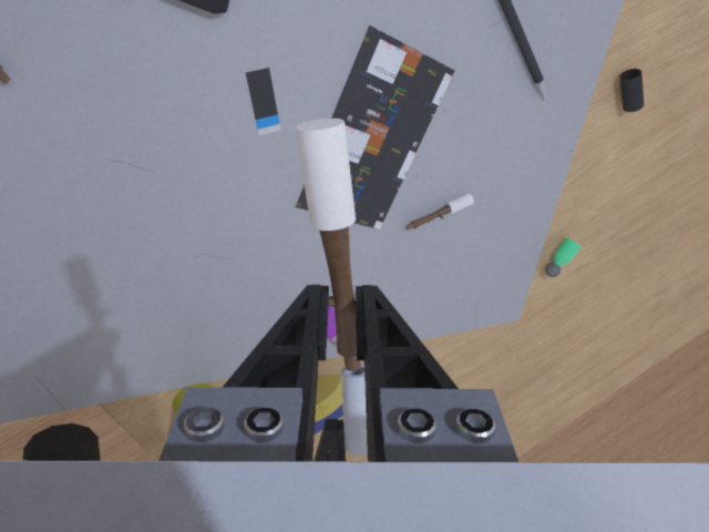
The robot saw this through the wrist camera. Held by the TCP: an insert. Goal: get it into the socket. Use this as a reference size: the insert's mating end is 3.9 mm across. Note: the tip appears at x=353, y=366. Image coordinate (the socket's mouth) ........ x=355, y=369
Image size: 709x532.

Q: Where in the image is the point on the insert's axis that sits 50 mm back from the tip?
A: x=325, y=166

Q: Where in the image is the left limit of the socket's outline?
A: x=346, y=370

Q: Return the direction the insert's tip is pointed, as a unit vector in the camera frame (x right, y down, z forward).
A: [0.11, 0.88, 0.46]

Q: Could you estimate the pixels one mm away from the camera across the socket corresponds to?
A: 2.3

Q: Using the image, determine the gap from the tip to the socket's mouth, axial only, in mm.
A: 2 mm

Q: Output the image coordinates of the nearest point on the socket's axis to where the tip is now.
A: x=355, y=361

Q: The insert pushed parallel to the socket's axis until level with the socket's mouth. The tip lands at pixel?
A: x=353, y=374

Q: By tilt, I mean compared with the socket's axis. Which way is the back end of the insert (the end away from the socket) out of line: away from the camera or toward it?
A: Toward it

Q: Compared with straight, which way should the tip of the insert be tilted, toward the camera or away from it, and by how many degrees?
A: Toward the camera, 5°

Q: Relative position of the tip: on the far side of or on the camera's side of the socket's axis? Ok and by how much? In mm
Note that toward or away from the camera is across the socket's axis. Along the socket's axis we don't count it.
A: camera's side, 2 mm

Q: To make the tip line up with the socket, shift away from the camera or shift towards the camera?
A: away

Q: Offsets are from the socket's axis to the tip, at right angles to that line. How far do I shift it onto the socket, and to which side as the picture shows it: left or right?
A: 1 mm to the right

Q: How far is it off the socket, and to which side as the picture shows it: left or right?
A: 1 mm to the left

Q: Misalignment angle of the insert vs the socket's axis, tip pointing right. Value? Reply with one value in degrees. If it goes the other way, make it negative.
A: 5

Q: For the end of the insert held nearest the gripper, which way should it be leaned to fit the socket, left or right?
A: right
